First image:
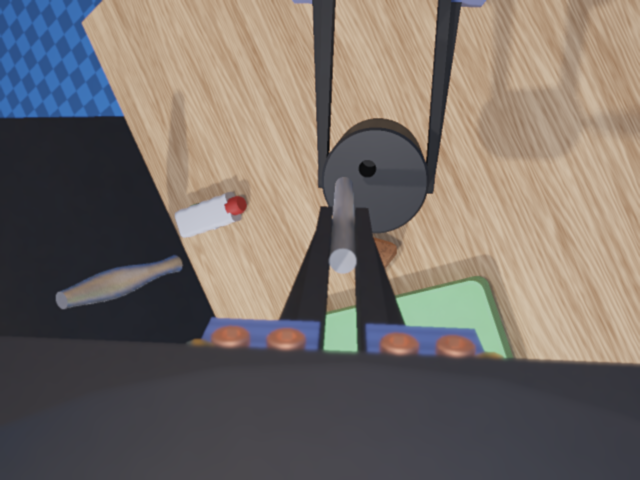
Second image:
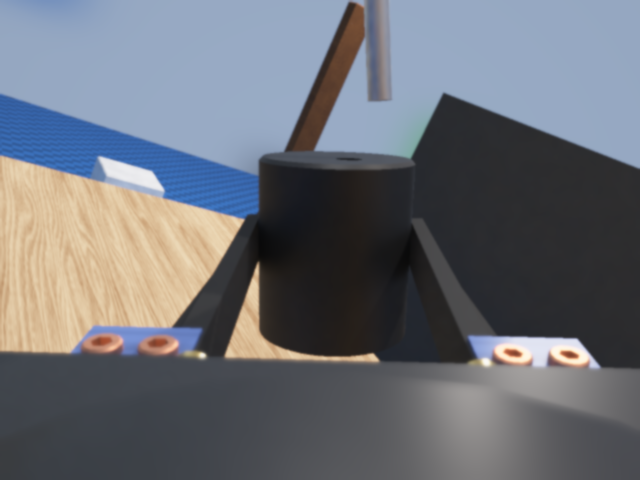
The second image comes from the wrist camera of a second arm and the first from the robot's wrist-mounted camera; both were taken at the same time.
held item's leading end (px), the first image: (344, 185)
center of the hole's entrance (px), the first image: (367, 168)
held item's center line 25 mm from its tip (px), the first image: (343, 204)
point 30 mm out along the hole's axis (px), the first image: (363, 183)
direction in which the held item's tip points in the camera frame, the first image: [0.03, -0.34, 0.94]
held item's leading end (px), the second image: (379, 100)
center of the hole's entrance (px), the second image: (348, 159)
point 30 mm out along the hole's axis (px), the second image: (353, 33)
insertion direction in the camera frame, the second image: [-0.03, 0.97, 0.23]
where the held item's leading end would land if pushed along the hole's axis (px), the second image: (377, 158)
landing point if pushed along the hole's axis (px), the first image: (347, 178)
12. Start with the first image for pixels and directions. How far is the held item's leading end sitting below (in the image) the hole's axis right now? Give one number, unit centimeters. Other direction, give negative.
0.38
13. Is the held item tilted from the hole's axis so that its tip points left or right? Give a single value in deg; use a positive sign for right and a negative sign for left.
-4
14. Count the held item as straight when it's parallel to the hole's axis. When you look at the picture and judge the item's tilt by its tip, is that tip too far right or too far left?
The tip is too far left.
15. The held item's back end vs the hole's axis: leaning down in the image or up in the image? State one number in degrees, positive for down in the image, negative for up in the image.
3
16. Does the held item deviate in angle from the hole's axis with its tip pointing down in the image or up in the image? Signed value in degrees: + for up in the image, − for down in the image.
3
